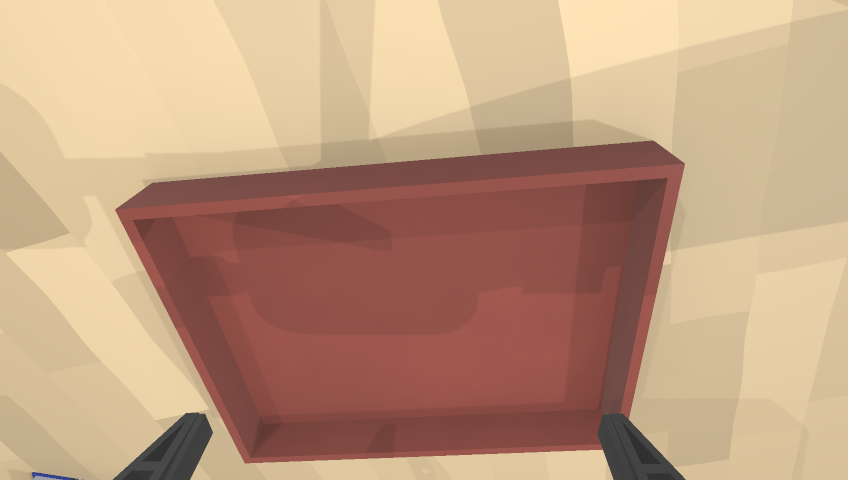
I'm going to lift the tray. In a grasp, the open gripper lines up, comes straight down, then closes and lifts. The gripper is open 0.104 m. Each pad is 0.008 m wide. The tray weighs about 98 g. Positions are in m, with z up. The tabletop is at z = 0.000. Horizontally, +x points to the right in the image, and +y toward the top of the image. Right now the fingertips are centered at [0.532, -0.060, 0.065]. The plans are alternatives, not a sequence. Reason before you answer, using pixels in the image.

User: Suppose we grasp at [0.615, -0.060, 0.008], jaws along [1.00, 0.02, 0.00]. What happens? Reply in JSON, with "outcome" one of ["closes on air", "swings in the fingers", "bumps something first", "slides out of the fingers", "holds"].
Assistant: Open fingertips: [492, 296] and [774, 294]
Their height above the table: 0.008 m
Way in: clear.
The fingers overlap it by 0.013 m from their tips.
Width at the pads: 0.004 m
Once gripped, the pads press on it head-on.
Weight: about 98 g
Center of mass: [413, 322], 0.084 m horizontally from the middle of where it's gripped
The pads can hold that.
Answer: {"outcome": "holds"}

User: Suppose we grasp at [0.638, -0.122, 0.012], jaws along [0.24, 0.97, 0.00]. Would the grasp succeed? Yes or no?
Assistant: Open fingertips: [601, 479] and [724, 327]
Their height above the table: 0.012 m
Way in: clear.
Between the pads: nothing. They close 0.007 m to the side of it.
Answer: No
